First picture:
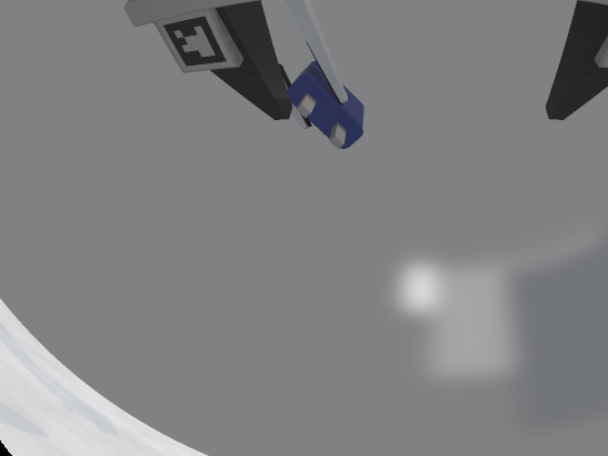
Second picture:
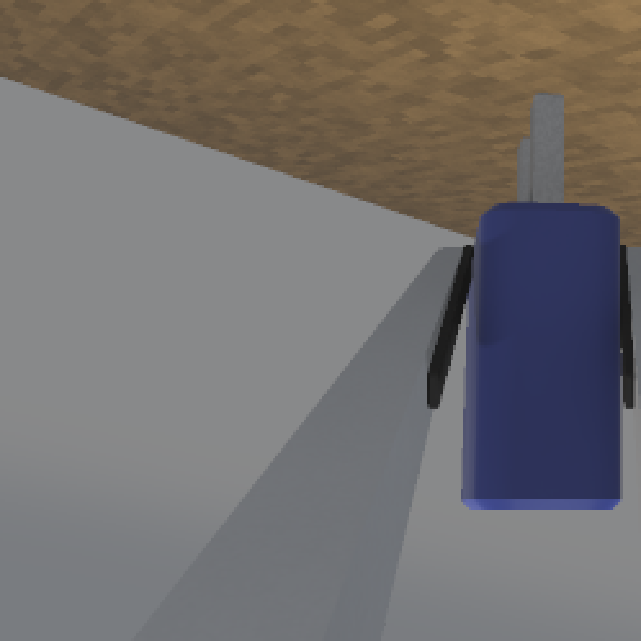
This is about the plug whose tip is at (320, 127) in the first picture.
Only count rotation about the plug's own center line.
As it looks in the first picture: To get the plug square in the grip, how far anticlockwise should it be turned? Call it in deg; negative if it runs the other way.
-7.9

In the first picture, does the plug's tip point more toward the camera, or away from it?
toward
